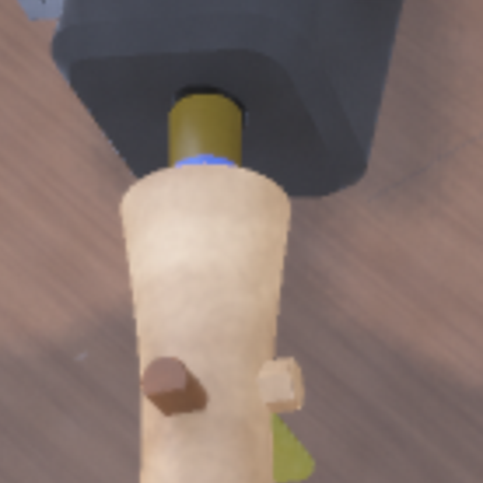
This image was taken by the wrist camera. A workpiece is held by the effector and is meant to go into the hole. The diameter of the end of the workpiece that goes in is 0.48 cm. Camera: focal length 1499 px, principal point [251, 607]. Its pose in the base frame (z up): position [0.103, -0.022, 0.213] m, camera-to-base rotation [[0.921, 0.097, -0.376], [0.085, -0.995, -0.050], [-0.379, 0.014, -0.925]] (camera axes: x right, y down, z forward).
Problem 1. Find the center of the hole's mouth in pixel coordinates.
[210, 109]
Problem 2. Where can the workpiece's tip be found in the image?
[205, 114]
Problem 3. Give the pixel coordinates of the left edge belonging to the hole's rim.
[173, 99]
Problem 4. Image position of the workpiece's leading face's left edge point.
[169, 111]
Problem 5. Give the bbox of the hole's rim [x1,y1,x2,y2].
[173, 86, 246, 132]
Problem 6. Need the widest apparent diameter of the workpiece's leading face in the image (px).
72 px
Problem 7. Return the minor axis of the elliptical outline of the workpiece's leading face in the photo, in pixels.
43 px
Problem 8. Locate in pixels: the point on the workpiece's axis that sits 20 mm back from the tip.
[206, 393]
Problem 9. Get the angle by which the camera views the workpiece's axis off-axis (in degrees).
55.5°
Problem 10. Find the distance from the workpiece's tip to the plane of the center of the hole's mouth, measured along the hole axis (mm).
1.6 mm
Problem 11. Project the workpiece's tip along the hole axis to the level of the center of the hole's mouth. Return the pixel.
[211, 93]
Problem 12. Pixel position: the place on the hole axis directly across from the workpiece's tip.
[204, 130]
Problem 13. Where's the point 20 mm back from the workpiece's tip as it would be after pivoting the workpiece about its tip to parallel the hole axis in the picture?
[135, 386]
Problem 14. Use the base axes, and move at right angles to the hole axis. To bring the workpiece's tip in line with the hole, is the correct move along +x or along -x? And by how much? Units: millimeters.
-x, 0.7 mm
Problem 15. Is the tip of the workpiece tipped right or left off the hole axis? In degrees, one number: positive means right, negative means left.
-12.6
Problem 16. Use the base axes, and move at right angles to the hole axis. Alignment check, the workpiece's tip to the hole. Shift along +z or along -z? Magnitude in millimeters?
-z, 1.6 mm
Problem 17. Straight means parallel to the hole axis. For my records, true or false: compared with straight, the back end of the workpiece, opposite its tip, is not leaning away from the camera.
True
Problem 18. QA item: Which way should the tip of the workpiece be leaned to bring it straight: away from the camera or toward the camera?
The tip should be leaned 2.4° toward the camera.
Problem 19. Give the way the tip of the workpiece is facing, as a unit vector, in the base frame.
[-0.21, 0.94, -0.27]
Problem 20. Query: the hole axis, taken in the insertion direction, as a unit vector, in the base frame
[0.00, 0.94, -0.34]
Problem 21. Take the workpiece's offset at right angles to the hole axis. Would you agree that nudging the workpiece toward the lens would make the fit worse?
Yes
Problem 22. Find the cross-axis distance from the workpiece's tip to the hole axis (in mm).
1.8 mm
